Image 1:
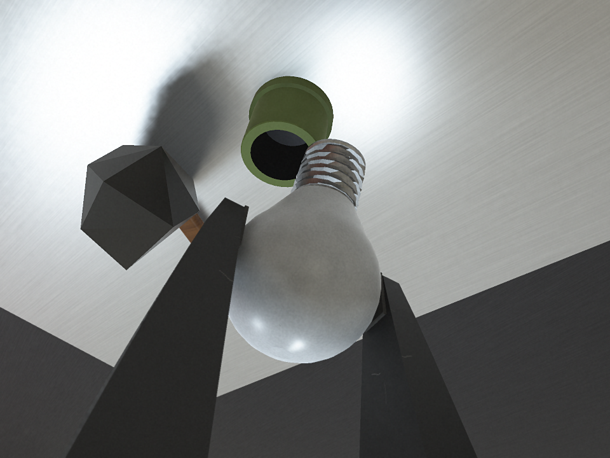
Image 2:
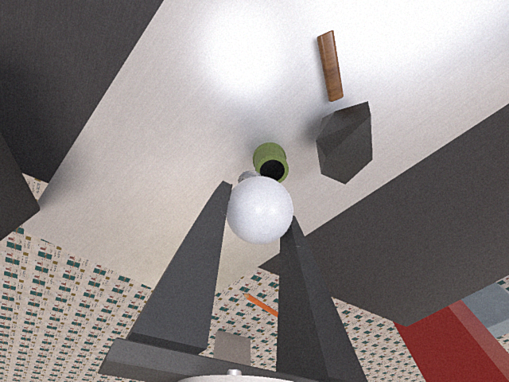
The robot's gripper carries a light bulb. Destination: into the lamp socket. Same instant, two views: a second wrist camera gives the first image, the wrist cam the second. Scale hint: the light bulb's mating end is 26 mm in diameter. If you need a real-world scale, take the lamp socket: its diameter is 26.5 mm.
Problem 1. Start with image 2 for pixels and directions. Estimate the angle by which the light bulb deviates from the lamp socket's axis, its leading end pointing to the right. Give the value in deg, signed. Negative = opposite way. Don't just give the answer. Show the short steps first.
Leading end at (249, 181)
50 mm back along its center line: (257, 205)
If it were straight, that would be at (251, 211)
The difference has a component of 7.5 px to the right
At about 1.22 px/mm, that's 7.5 / 1.22 = 6.1 mm
Its rear end leans asin(6.1 / 50) = 7° that way, so its leading end points to the left
Final answer: -7
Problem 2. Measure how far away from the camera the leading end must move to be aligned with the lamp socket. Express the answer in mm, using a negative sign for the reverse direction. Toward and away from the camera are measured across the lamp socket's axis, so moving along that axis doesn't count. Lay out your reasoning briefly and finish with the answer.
Image 2: leading end at (249, 181), lamp socket at (272, 171)
Image 1: leading end at (335, 161), lamp socket at (281, 156)
Let g be the gap along the axis, d the offset away from image 2's camera, and s the offset to the right in image 2
s ≈ -24.3 mm
In image 2 it looks 4.7 mm out along the axis: 0.48 g + 0.87 d + 0.1 s = 4.7
In image 1 it looks -3.7 mm out along the axis: 0.62 g - 0.73 d + 0.29 s = -3.7
Solving: g = 9.1 mm, d = 3.2 mm
Final answer: -3.2
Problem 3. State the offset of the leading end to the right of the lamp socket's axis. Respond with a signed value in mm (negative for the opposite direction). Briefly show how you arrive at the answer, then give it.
Leading end at (249, 181), lamp socket at (272, 171)
Gap along the axis ≈ 9.2 mm
Pushed straight in, it lands at (249, 177)
Its miss has a component of 23.0 px to the left
Scale that way ≈ 0.95 px/mm
Offset = 23.0 / 0.95 = 24.2 mm
Final answer: -24.2
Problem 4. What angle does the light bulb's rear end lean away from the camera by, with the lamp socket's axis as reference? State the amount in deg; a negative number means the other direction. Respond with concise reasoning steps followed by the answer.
If it were straight, the light bulb would be seen about 30° from end-on
It's seen about 24° from end-on
Its rear end leans 30 - 24 = 6° nearer to the camera, so its leading end points further from the camera
Final answer: -6
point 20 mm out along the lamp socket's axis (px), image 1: (273, 186)
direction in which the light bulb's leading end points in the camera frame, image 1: [0.23, -0.76, 0.60]
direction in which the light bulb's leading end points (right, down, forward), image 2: [-0.15, -0.43, 0.89]
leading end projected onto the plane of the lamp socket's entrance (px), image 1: (336, 147)
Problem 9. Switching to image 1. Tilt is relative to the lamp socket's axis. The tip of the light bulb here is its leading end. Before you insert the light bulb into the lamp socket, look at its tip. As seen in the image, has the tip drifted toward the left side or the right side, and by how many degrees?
The right side, 5 degrees
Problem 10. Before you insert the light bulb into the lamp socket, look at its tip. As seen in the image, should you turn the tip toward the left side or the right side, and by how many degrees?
The left side, 5 degrees
